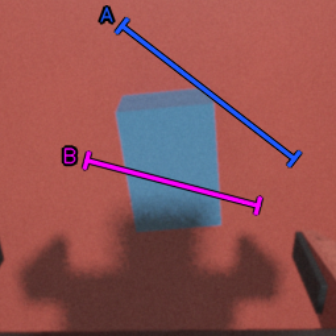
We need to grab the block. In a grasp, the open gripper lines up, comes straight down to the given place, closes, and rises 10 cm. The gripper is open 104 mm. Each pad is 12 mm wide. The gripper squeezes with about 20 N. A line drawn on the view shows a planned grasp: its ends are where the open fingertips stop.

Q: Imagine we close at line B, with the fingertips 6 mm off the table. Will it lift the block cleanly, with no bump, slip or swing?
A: Yes
